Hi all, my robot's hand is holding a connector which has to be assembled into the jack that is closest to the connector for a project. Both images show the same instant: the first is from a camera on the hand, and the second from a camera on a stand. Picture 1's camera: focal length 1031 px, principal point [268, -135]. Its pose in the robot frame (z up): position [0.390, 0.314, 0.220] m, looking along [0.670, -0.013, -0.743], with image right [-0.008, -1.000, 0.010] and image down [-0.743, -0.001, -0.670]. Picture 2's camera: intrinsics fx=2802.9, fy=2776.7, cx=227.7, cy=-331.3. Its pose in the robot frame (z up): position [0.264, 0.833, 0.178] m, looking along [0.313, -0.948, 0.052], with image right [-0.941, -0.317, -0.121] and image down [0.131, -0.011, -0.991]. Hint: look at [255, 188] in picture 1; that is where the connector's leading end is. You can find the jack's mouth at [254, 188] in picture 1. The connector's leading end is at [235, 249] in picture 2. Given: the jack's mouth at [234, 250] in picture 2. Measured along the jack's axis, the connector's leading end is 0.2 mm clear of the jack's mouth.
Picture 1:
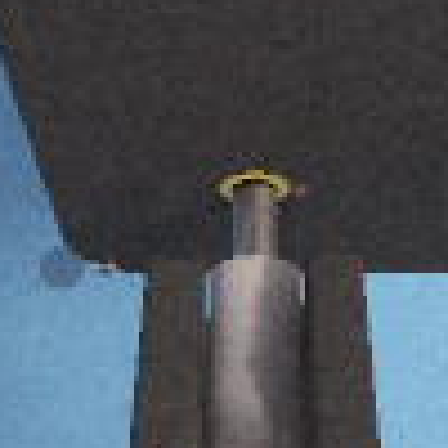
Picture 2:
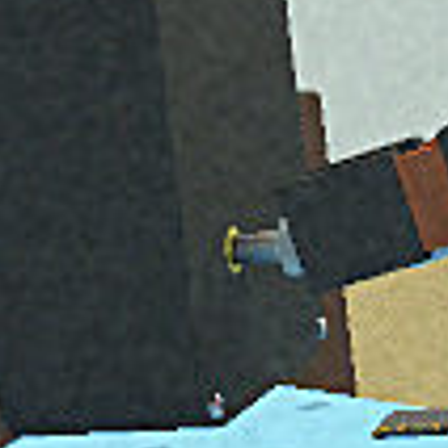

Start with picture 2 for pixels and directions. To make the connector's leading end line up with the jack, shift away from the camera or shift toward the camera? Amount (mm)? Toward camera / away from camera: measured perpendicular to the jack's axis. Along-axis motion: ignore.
0.0 mm
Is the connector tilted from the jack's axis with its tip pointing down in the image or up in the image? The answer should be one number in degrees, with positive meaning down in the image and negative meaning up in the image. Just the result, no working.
0
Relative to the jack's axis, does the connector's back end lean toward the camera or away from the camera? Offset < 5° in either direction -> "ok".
ok
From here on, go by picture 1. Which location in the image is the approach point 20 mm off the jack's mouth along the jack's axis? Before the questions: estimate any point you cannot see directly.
[254, 351]
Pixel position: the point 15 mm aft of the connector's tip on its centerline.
[255, 308]
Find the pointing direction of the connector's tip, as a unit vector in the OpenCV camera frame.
[-0.01, -0.74, 0.67]
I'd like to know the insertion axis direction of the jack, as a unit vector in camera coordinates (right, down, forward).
[-0.01, -0.74, 0.67]
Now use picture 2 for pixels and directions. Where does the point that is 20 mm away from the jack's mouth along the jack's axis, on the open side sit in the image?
[332, 243]
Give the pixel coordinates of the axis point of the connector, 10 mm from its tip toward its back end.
[283, 246]
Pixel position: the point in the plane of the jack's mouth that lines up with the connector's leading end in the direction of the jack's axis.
[234, 249]
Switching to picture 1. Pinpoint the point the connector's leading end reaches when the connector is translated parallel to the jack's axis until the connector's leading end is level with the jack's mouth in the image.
[255, 187]
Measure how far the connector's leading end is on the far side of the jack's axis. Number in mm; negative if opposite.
-0.2
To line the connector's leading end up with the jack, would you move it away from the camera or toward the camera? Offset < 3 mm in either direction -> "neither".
neither
